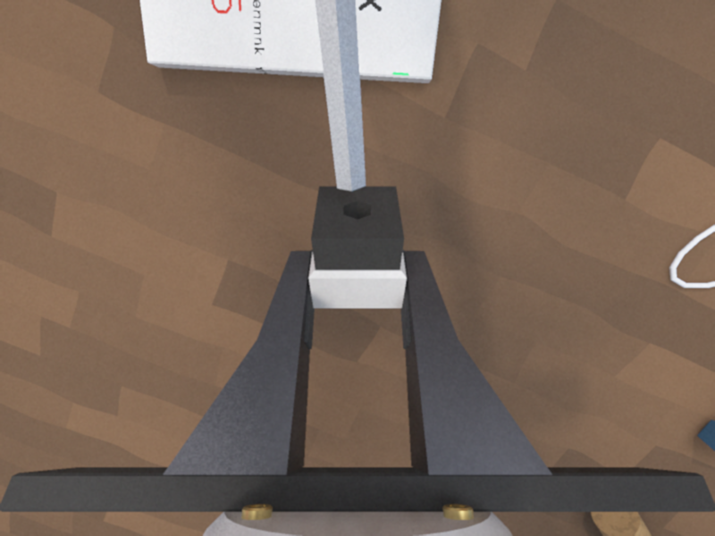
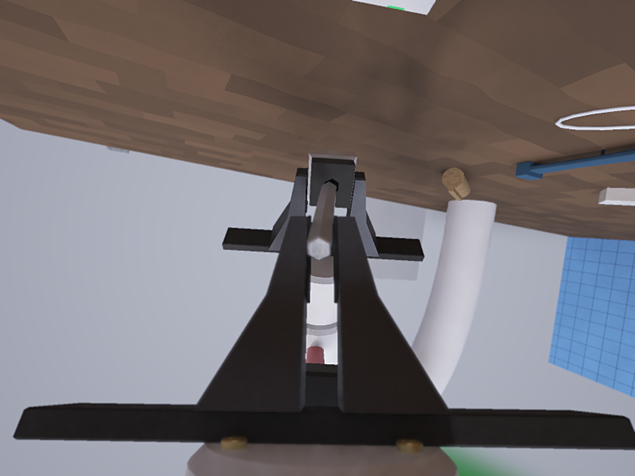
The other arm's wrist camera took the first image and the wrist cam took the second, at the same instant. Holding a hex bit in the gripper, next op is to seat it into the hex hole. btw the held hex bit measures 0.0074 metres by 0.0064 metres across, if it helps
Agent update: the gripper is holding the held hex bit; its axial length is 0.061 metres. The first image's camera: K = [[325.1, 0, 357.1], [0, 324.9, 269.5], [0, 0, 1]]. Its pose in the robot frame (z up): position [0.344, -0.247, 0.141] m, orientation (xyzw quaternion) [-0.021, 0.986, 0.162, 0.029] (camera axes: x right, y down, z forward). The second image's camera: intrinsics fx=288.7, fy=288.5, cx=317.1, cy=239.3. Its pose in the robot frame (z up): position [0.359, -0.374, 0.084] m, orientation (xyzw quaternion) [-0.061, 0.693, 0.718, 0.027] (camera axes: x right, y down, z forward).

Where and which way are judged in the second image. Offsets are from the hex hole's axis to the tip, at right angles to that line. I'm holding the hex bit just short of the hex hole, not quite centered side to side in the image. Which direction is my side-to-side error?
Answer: Leftward.

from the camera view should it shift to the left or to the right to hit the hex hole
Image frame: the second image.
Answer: to the right

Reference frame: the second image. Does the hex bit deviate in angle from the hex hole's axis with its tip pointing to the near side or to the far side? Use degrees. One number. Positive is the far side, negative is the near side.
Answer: 4

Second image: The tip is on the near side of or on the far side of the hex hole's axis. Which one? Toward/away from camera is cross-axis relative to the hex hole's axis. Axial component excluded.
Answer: near side

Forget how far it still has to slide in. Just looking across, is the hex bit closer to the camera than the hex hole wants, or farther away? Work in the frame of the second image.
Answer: closer

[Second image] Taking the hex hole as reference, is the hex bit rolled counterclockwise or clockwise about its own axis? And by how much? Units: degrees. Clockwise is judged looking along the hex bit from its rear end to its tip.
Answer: counterclockwise, 4°

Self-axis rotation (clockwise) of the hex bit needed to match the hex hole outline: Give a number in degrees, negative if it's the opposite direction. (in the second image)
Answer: 4
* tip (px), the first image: x=351, y=184
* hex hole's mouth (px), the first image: x=357, y=209
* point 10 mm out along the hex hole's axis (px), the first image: x=357, y=171
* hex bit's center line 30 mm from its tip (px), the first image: x=336, y=20
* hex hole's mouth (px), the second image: x=331, y=186
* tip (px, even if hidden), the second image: x=328, y=189
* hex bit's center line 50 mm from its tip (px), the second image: x=321, y=232
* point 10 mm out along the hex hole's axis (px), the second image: x=332, y=193
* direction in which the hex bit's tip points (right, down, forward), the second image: [0.08, -0.42, 0.91]
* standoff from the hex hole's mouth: 6 mm
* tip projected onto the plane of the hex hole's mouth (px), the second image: x=328, y=185
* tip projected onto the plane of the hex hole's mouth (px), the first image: x=351, y=208
